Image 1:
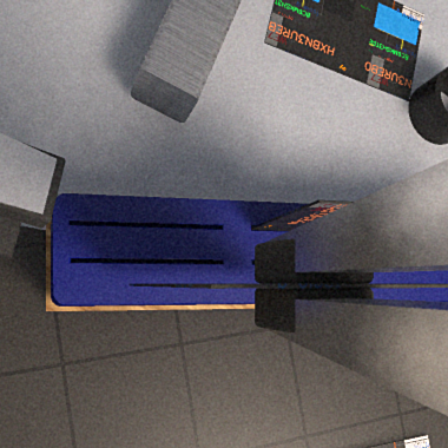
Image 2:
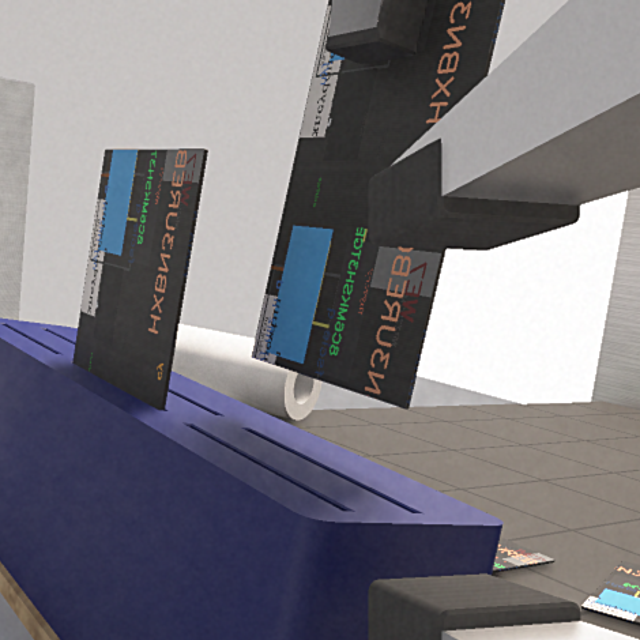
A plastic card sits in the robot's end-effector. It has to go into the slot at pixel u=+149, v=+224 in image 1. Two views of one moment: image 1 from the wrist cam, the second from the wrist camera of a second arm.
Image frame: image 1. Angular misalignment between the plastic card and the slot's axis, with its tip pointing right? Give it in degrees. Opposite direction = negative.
-1
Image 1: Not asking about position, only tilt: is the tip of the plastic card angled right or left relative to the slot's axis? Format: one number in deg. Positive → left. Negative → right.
1
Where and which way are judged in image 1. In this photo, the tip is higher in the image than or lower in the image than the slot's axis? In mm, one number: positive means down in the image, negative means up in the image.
21.4
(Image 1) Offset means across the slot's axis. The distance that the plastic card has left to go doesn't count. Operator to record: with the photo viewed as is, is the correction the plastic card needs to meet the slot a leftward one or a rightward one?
Leftward
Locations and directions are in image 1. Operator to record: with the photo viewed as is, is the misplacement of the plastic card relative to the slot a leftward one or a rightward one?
Rightward
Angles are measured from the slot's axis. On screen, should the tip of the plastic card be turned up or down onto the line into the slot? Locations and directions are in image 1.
down
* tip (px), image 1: (208, 284)
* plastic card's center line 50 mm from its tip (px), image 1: (268, 285)
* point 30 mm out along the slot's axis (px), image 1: (167, 209)
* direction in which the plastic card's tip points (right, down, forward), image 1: [-0.29, 0.00, 0.96]
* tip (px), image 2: (320, 380)
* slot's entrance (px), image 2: (256, 461)
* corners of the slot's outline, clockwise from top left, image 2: (185, 424), (192, 424), (349, 509), (340, 509)
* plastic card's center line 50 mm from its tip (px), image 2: (379, 119)
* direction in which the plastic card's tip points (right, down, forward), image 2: [-0.21, 0.97, 0.11]
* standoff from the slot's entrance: 12.3 mm
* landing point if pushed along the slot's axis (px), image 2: (308, 442)
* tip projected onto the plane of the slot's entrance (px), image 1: (198, 286)
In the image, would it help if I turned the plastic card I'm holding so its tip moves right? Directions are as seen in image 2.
Yes
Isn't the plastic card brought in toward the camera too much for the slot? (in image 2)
No
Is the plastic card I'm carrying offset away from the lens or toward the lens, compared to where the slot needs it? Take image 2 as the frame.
It's offset away from the lens.
